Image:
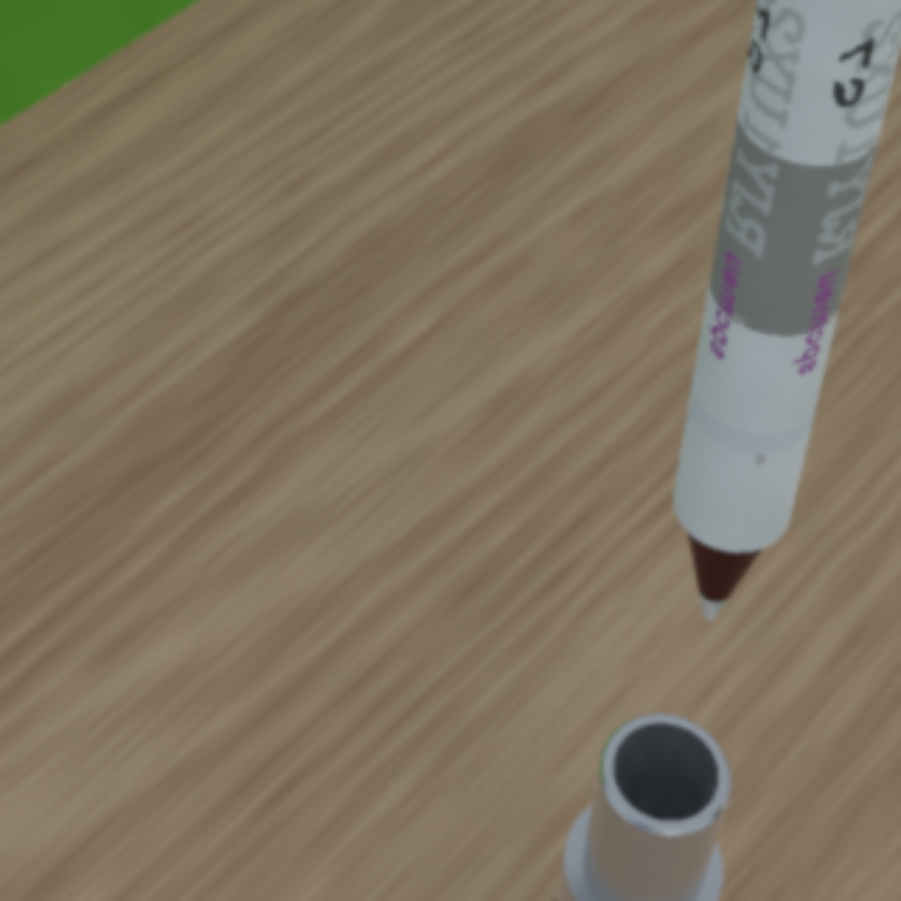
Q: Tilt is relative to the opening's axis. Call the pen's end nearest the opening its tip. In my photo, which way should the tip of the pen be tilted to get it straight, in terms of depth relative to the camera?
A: Away from the camera
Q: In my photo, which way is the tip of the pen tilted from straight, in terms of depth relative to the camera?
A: Toward the camera
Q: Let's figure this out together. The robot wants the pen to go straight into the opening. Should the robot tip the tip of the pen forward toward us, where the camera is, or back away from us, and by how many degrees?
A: Back away from us, 4 degrees.
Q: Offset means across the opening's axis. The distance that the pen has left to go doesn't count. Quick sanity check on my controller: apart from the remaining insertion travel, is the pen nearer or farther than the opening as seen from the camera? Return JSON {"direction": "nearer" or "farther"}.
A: {"direction": "farther"}
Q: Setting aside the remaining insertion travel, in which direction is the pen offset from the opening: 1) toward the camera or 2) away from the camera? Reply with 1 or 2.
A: 2
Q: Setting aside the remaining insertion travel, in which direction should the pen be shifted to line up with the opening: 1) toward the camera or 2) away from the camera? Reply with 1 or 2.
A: 1
